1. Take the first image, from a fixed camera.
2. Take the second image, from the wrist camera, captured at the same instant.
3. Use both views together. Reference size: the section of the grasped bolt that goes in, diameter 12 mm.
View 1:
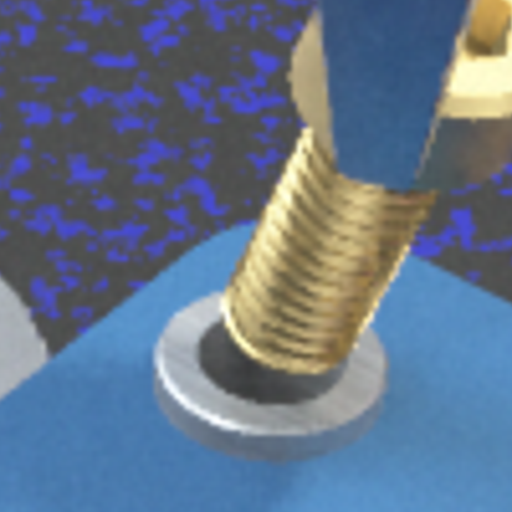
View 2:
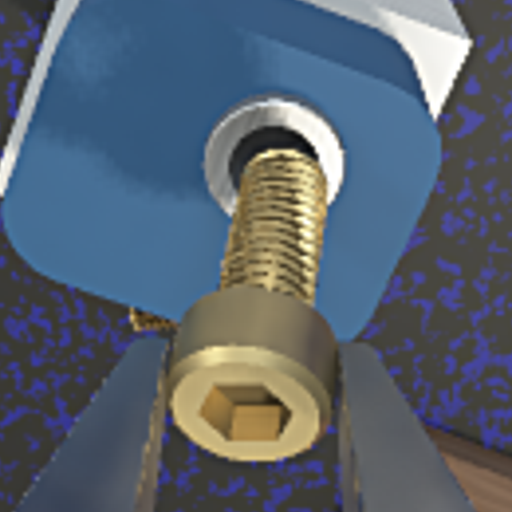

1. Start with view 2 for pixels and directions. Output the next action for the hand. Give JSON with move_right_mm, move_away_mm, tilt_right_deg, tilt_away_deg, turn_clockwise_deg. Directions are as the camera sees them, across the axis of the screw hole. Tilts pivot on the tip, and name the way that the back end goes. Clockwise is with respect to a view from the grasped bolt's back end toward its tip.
{"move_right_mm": -1.5, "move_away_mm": -0.7, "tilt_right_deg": 7, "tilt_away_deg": -16, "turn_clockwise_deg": 0}
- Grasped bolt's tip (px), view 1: [287, 320]
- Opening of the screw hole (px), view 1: [272, 356]
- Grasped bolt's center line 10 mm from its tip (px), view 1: [326, 247]
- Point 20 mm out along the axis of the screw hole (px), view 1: [294, 166]
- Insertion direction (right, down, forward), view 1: [0.05, 0.70, 0.71]
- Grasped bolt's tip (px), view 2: [285, 181]
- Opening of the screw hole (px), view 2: [274, 168]
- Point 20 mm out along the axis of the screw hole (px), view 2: [275, 236]
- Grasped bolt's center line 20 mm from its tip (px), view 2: [266, 289]
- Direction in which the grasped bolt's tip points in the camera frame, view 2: [0.12, -0.56, 0.82]
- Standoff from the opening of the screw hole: 2.9 mm
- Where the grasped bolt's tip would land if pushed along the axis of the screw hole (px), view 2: [285, 172]
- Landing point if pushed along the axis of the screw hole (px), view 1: [284, 347]
